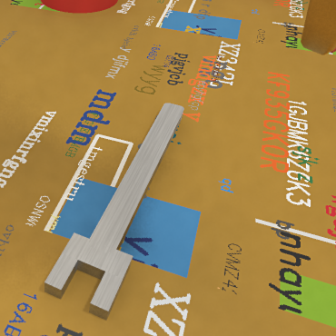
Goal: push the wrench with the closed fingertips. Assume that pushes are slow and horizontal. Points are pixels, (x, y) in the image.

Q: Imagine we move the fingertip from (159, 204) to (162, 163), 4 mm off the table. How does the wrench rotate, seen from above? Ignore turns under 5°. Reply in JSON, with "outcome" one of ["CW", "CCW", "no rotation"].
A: {"outcome": "no rotation"}
